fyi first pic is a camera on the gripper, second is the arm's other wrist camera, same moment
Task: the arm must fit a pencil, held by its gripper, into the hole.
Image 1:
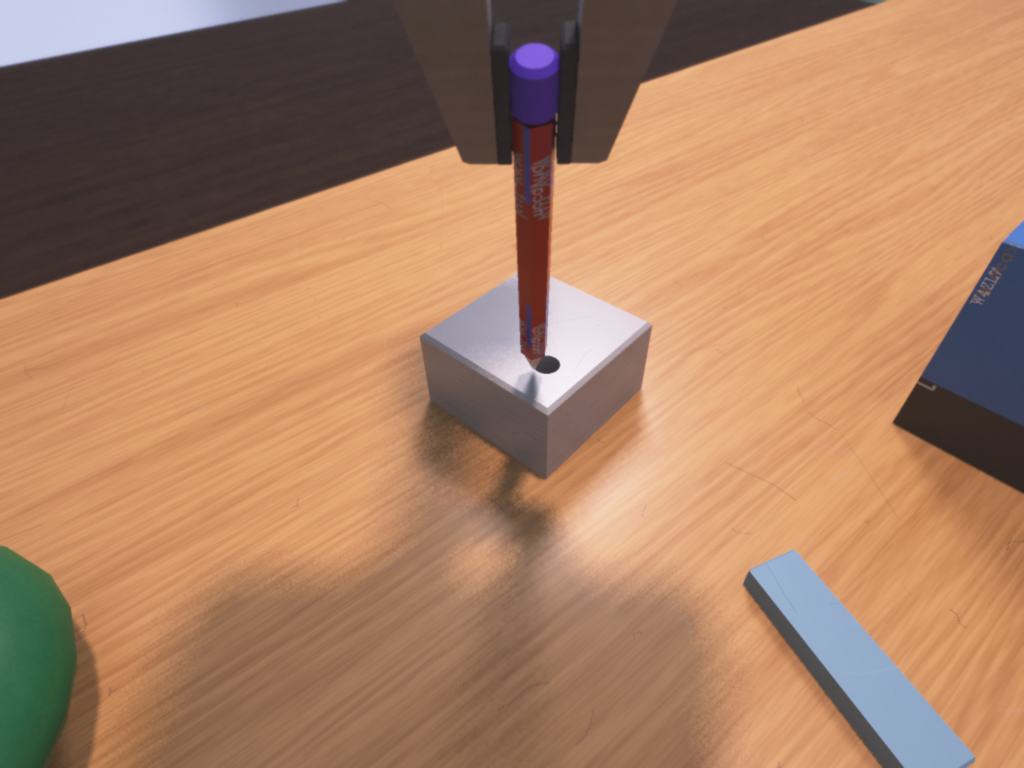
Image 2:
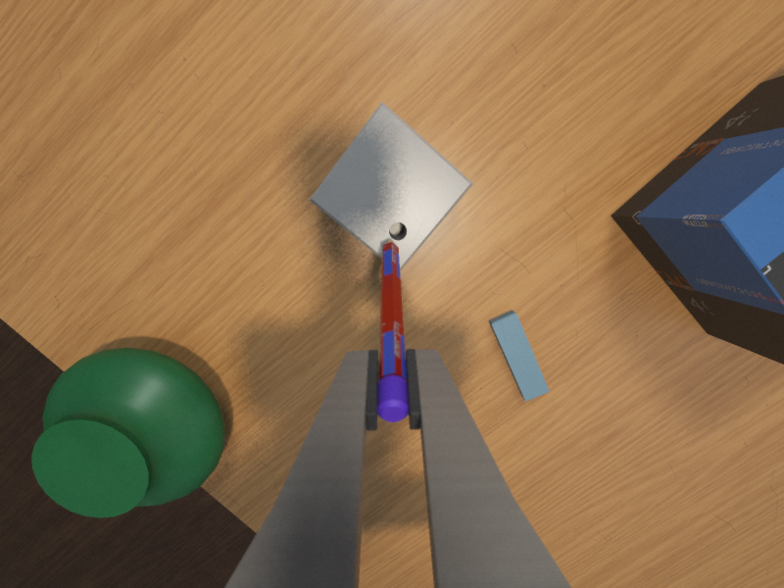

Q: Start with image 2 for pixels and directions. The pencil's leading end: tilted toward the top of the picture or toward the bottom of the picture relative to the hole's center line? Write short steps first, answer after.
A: Leading end at [389, 238]
50 mm back along its center line: [391, 300]
If it were straight, that would be at [390, 251]
The difference has a component of 51.0 px toward the bottom of the picture
At about 3.01 px/mm, that's 51.0 / 3.01 = 16.9 mm
Its tail end leans asin(16.9 / 50) = 20° that way, so its leading end points toward the top of the picture
Answer: up

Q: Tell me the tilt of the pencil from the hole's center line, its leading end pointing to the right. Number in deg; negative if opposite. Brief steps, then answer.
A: Leading end at [389, 238]
50 mm back along its center line: [391, 300]
If it were straight, that would be at [390, 251]
The difference has a component of 1.0 px to the right
At about 3.06 px/mm, that's 1.0 / 3.06 = 0.3 mm
Its tail end leans asin(0.3 / 50) = 0° that way
Answer: 0

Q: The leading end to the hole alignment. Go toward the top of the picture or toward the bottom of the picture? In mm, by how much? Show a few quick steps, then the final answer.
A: Leading end at [389, 238], hole at [398, 231]
Gap along the axis ≈ 1.1 mm
Pushed straight in, it lands at [389, 238]
Its miss has a component of 6.7 px toward the bottom of the picture
Scale that way ≈ 2.25 px/mm
Offset = 6.7 / 2.25 = 3.0 mm
Answer: 3.0 mm up

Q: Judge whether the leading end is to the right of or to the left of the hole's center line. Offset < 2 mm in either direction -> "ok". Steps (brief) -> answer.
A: Leading end at [389, 238], hole at [398, 231]
Gap along the axis ≈ 1.1 mm
Pushed straight in, it lands at [389, 238]
Its miss has a component of 8.1 px to the left
Scale that way ≈ 2.22 px/mm
Offset = 8.1 / 2.22 = 3.6 mm
Answer: left
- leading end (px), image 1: [533, 368]
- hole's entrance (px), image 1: [546, 364]
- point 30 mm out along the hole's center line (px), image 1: [548, 277]
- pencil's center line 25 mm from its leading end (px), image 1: [533, 321]
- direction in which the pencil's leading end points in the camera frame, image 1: [0.03, 0.44, 0.90]
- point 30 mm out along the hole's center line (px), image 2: [399, 236]
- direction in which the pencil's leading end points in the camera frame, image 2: [-0.01, -0.56, 0.83]
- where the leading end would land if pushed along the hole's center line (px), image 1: [533, 371]
